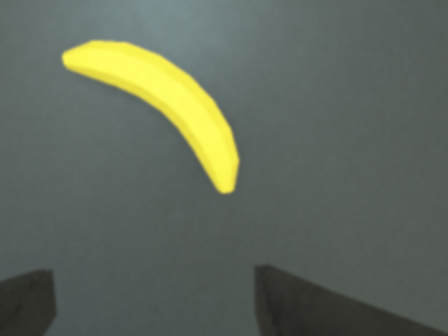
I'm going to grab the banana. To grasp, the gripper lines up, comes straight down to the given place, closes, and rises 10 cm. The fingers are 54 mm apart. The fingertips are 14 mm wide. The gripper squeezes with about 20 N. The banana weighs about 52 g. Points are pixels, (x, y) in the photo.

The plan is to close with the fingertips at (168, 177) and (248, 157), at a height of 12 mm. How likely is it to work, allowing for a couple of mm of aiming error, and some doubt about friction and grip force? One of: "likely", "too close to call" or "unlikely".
too close to call
